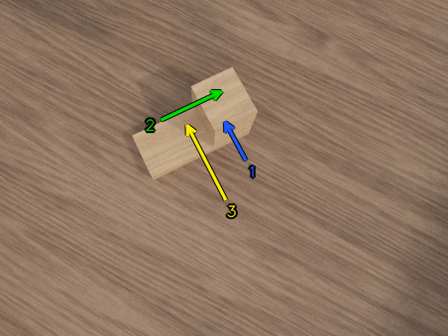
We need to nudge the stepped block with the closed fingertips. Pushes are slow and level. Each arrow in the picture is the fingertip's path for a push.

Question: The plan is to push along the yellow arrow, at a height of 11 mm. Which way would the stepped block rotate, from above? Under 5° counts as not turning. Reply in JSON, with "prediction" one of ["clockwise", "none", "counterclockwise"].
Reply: {"prediction": "clockwise"}

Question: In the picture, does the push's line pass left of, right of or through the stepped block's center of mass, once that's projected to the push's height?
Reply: Left of it

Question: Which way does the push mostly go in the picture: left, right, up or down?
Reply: up

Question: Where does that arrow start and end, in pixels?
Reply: From [225, 199] to [187, 126]
